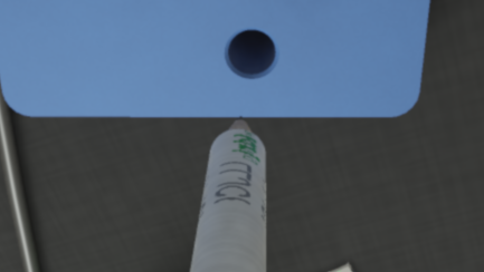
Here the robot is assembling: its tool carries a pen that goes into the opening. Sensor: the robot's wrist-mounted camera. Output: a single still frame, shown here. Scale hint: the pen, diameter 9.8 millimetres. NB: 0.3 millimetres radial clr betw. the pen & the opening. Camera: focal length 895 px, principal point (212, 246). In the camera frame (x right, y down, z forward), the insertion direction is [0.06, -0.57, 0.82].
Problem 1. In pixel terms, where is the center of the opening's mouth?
(251, 53)
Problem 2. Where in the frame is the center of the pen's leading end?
(240, 118)
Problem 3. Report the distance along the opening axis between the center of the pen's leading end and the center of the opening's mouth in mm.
24 mm
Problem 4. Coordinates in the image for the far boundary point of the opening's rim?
(250, 75)
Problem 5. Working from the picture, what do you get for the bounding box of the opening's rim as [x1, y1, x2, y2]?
[228, 30, 275, 75]
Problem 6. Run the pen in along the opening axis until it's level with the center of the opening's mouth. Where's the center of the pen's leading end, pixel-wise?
(244, 69)
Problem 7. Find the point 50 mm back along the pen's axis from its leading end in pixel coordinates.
(232, 219)
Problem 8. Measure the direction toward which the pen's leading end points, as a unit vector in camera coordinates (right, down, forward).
[0.05, -0.43, 0.90]
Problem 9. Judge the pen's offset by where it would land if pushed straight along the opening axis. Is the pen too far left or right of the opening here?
left
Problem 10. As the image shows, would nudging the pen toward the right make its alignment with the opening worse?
No
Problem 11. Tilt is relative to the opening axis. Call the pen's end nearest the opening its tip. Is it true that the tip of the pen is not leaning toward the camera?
Yes
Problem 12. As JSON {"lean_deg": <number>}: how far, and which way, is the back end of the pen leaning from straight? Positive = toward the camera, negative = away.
{"lean_deg": 9.2}
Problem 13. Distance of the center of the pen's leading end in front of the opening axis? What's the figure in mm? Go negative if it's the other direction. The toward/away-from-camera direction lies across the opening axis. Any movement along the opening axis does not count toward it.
-4
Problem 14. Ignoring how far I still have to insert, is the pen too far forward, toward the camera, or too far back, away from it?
It's too far back.
